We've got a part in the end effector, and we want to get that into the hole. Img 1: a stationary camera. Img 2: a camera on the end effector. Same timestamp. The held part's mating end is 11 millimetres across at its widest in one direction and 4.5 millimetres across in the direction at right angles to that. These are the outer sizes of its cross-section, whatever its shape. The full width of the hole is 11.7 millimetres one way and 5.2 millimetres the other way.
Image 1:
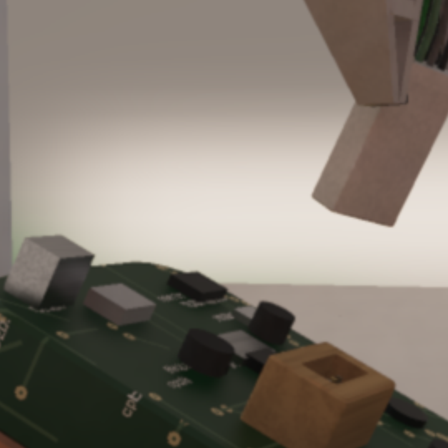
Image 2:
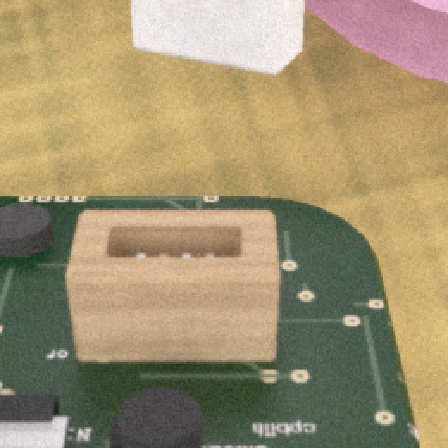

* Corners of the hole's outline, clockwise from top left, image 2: (110,225), (241,225), (242,257), (104,257)
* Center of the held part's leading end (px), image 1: (351,213)
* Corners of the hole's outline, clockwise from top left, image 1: (299,363), (336,353), (370,373), (335,384)
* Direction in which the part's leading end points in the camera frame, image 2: [0.00, 0.74, 0.67]
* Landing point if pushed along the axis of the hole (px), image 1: (286,349)
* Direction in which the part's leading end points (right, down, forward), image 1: [-0.42, 0.88, 0.22]
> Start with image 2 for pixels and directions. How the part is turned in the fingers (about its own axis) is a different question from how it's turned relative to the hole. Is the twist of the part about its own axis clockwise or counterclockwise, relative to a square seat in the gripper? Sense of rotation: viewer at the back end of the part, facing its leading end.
Clockwise
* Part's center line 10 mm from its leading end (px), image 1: (388,137)
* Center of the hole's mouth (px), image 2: (174,241)
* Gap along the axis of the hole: 19 mm
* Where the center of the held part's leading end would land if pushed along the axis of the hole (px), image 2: (217,277)
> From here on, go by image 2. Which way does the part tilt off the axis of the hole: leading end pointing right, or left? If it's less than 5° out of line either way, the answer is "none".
none
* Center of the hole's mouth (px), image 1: (336,368)
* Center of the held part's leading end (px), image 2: (216,51)
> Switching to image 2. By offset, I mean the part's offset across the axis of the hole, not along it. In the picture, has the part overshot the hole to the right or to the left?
It has overshot to the right.
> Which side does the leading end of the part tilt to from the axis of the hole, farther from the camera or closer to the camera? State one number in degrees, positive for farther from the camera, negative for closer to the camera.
0
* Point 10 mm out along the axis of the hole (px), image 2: (170,133)
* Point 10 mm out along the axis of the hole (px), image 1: (370,297)
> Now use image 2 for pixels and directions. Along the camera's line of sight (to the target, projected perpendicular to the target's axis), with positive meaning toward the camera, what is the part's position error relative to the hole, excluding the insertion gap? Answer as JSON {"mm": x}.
{"mm": 6}
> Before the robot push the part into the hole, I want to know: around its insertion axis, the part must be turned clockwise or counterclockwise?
Counterclockwise
